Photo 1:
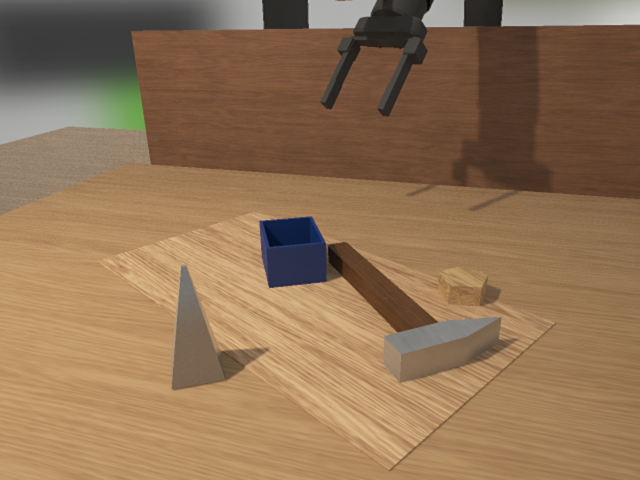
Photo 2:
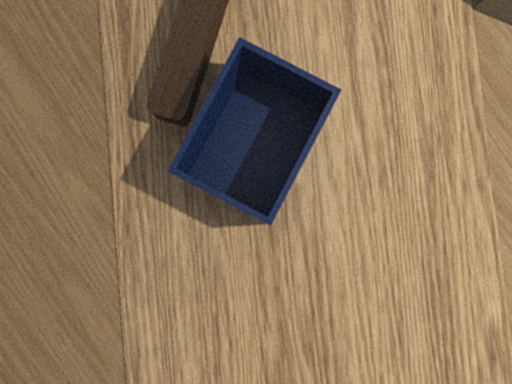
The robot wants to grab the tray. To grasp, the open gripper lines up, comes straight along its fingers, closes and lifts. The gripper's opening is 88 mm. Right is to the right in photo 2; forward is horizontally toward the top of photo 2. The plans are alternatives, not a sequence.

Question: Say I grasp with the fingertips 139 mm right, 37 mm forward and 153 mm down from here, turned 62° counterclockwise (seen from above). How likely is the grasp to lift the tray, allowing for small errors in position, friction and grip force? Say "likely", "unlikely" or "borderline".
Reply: likely

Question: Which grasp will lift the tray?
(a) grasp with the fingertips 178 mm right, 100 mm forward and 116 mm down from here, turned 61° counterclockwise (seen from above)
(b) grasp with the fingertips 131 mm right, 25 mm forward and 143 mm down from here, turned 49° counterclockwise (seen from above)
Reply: (b)

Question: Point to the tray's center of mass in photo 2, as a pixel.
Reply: (255, 139)
